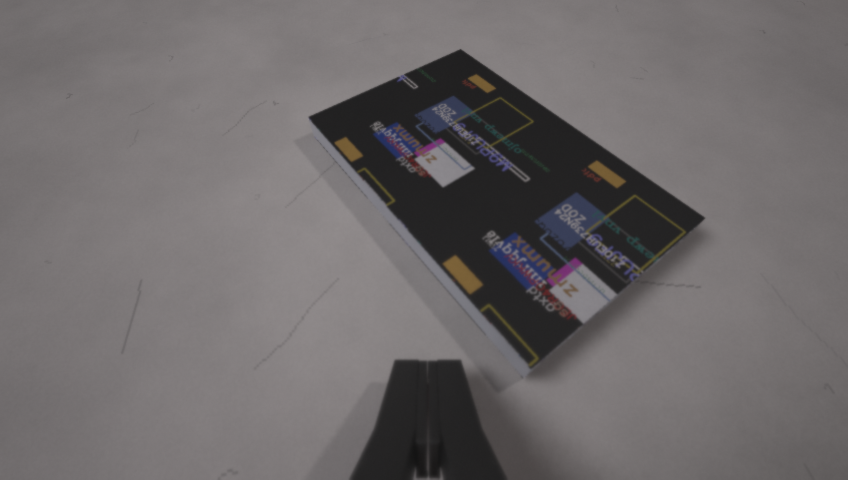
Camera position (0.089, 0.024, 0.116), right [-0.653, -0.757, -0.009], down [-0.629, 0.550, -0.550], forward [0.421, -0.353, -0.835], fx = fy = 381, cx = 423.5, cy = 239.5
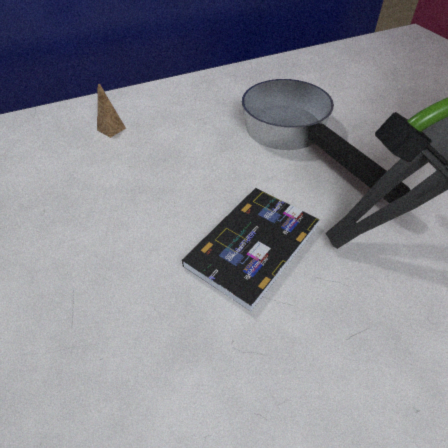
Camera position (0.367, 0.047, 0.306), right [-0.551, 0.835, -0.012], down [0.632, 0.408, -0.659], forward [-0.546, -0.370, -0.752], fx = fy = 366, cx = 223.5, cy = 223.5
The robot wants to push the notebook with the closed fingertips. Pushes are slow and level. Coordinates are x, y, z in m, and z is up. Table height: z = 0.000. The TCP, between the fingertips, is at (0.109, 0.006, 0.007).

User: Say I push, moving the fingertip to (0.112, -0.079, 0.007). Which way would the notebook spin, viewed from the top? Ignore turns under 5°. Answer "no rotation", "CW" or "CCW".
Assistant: CCW

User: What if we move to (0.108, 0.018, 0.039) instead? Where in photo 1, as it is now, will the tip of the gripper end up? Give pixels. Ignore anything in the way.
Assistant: (389, 380)

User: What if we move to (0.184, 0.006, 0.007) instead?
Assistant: (291, 212)

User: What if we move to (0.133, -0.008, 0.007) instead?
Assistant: (414, 285)

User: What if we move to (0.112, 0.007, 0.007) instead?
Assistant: (420, 367)
